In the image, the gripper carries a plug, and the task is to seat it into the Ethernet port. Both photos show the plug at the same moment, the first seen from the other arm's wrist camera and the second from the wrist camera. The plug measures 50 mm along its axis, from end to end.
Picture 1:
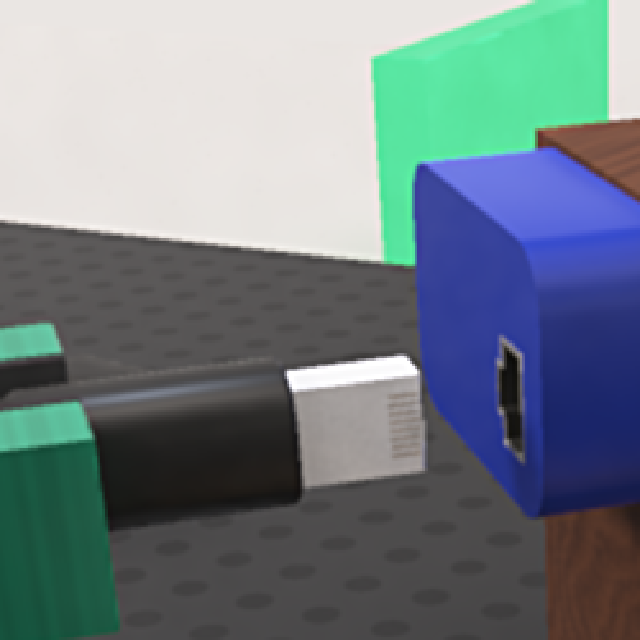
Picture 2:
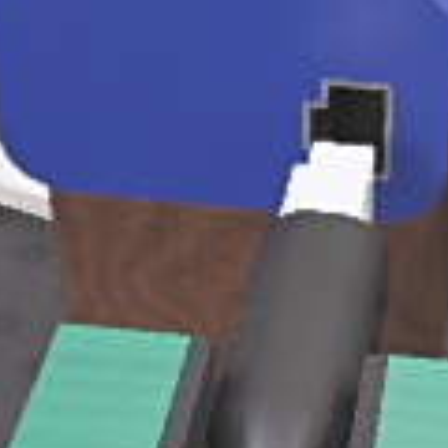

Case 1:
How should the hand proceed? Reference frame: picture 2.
It's lined up and straight, so push it straight in.

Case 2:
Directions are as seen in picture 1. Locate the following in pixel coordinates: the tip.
(416, 413)

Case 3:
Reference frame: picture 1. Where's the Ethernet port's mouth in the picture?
(513, 400)

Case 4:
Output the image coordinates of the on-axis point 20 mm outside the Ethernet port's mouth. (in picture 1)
(346, 422)

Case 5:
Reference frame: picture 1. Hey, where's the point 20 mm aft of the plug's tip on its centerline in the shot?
(245, 436)

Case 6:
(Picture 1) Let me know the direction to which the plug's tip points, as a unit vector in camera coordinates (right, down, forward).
[0.96, -0.17, 0.23]

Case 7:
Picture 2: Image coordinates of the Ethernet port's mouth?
(356, 130)

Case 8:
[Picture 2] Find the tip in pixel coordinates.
(343, 187)

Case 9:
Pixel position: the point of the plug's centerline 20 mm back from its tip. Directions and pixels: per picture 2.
(318, 298)

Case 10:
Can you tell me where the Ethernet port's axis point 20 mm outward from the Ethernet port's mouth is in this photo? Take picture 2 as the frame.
(334, 231)

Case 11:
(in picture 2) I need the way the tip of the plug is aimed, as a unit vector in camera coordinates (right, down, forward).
[0.08, -0.68, 0.73]

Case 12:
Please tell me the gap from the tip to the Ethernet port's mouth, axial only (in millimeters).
11.7

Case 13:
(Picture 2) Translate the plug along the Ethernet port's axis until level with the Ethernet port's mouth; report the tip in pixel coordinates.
(356, 131)

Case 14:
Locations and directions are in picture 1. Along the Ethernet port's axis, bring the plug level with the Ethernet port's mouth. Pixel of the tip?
(513, 400)

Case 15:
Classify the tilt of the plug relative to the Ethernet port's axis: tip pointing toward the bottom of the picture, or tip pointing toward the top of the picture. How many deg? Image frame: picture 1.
0 degrees
